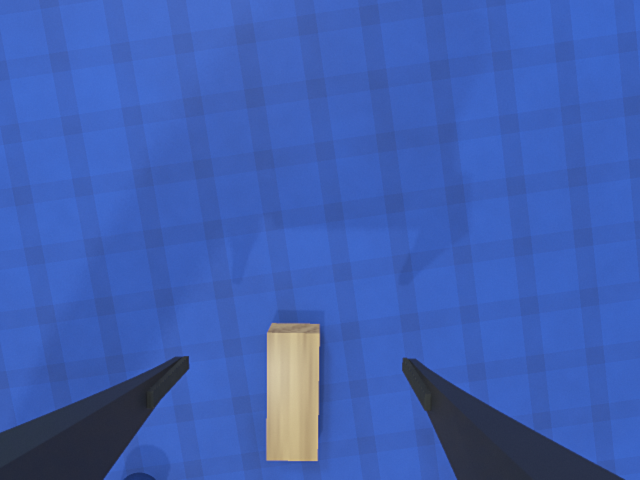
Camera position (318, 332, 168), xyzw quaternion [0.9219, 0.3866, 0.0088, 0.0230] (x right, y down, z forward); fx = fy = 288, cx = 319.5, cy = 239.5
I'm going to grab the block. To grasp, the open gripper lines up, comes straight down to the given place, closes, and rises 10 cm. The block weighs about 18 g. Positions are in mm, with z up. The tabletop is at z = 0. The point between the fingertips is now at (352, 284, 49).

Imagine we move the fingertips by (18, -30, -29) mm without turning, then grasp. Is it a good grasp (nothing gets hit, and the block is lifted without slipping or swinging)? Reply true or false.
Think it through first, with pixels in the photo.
Open fingertips: (199, 399) and (369, 401)
Their height above the table: 19 mm
Way in: clear.
Between the pads: nothing. They close 4 mm short of it.
Answer: false
